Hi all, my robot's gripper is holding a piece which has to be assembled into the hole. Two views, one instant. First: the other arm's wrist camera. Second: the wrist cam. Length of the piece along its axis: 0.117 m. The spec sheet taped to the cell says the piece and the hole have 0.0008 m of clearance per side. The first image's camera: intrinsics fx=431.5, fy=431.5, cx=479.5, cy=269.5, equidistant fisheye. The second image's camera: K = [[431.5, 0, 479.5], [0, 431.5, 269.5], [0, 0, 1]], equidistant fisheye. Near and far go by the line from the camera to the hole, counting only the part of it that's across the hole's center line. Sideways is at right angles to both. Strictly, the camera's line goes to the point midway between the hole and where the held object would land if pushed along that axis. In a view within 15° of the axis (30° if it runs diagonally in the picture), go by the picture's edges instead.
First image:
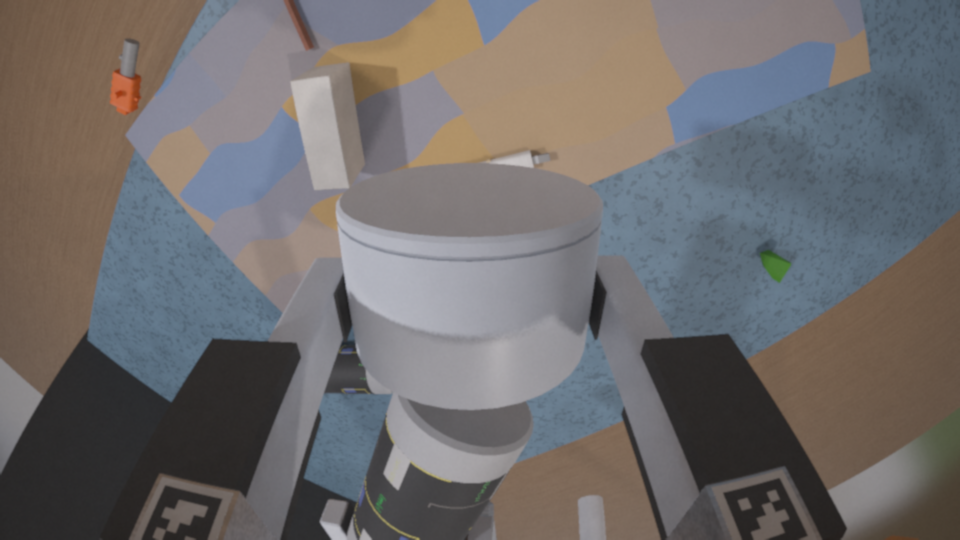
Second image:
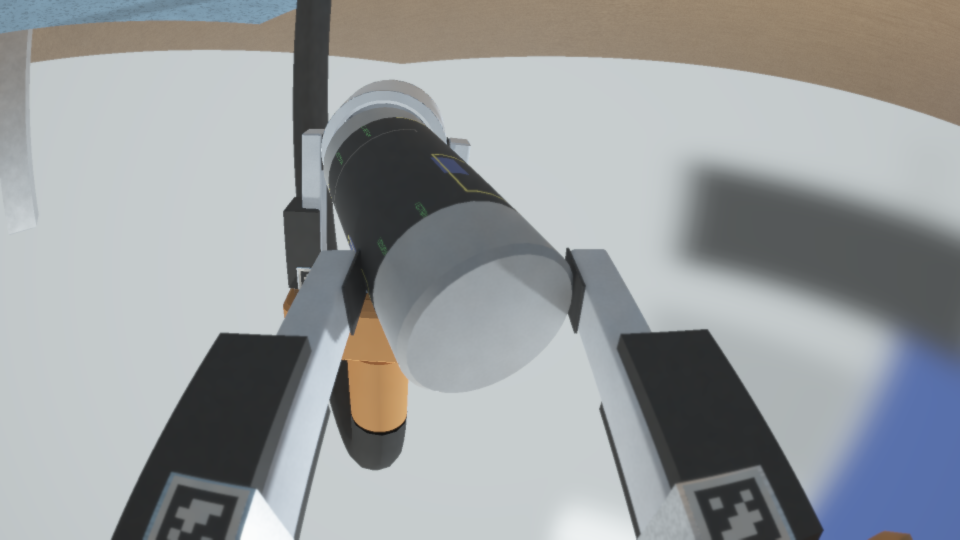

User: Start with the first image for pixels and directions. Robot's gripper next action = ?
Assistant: Tilt the piece's back end 21 deg right and 4 deg to the far side, pivoting on its leading end. Shift the piece 1 mm right and 7 mm to the near side. Then push it straight in.
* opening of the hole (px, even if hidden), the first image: (470, 330)
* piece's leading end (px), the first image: (469, 397)
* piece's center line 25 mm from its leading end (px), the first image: (448, 441)
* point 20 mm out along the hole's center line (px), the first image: (471, 378)
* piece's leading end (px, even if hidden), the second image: (379, 161)
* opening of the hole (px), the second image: (383, 153)
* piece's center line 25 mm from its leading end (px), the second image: (394, 183)
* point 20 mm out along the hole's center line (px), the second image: (380, 164)
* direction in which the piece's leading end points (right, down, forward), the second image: [-0.44, -0.58, 0.68]
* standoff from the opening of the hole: 35 mm
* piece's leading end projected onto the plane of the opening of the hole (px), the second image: (385, 141)
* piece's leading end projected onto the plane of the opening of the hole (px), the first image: (467, 318)
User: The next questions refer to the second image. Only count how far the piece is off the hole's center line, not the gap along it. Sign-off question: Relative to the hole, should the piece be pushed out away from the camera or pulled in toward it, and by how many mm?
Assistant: Out away from the camera, 7 mm
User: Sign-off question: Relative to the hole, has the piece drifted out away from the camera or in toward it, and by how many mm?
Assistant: In toward the camera, 7 mm
